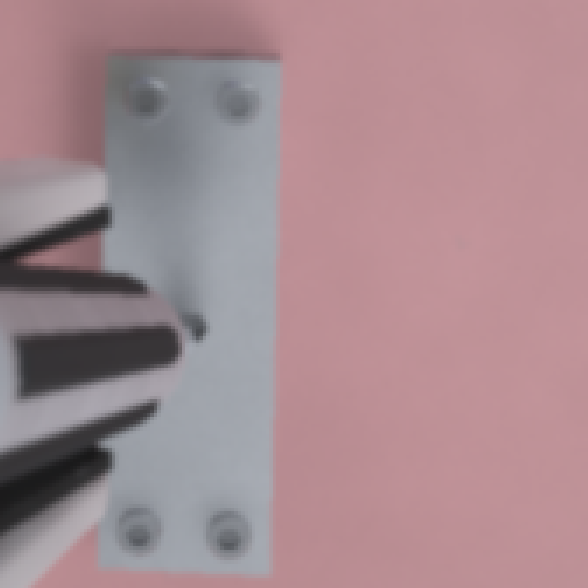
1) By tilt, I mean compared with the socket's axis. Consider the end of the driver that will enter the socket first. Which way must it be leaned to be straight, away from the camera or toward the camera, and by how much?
Toward the camera, 16°
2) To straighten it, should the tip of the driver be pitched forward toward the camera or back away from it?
The tip should be pitched forward toward the camera.
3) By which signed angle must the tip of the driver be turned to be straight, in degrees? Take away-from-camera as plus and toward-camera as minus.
-16°
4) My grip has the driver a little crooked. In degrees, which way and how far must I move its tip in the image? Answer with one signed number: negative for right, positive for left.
9°
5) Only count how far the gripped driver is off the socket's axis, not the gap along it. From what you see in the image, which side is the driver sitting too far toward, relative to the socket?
The left
